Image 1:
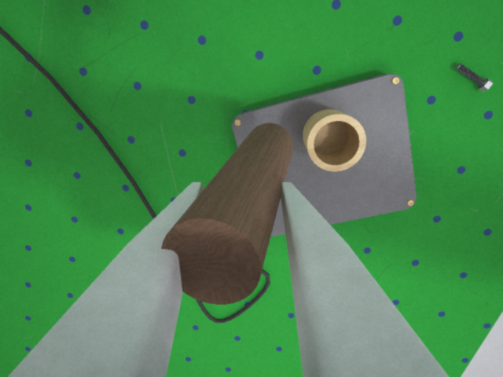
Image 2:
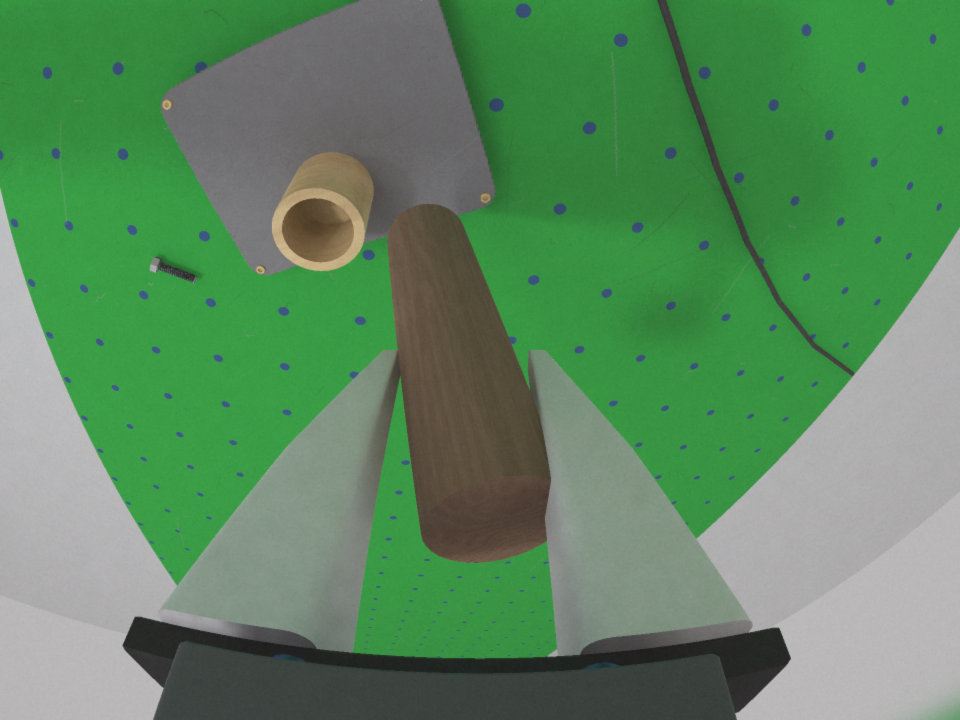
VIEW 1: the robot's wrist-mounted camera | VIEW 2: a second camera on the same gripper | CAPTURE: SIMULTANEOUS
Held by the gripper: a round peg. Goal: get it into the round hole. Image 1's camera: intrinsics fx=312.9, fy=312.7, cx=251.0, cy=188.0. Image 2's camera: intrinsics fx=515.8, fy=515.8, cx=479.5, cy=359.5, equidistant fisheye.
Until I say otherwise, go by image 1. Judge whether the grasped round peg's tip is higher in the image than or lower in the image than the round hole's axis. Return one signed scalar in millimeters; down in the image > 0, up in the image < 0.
-0.2
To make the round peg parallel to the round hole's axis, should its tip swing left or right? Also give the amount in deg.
left, 6°
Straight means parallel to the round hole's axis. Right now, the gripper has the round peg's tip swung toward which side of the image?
Right
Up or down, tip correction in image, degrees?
Down 5°
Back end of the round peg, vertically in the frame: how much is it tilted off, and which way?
5°, down
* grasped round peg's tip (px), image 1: (269, 146)
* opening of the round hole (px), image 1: (336, 143)
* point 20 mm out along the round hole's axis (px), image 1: (342, 150)
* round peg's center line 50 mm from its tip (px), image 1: (254, 175)
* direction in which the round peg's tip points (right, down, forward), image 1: [0.19, -0.40, 0.90]
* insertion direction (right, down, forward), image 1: [0.08, -0.32, 0.94]
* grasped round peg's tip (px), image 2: (426, 240)
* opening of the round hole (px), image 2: (317, 231)
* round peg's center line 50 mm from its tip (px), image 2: (445, 317)
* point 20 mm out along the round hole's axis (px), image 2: (307, 259)
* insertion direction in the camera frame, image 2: [-0.08, -0.69, 0.72]
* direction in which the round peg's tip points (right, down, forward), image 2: [-0.19, -0.62, 0.76]
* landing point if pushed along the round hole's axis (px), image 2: (426, 223)
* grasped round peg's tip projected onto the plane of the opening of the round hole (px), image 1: (270, 142)
